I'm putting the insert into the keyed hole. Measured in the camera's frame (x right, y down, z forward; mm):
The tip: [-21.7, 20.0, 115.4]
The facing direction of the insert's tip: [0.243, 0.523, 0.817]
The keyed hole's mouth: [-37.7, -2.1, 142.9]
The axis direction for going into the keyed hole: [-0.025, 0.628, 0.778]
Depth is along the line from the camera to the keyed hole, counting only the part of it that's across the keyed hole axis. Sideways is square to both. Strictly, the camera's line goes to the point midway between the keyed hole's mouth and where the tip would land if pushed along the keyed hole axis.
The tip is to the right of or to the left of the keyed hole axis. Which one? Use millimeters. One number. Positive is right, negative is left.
3
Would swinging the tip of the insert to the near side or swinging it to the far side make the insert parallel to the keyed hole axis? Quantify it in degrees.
0°
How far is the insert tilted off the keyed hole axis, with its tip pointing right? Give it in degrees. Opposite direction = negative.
17
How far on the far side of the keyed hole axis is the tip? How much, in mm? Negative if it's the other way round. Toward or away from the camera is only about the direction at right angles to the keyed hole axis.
-38
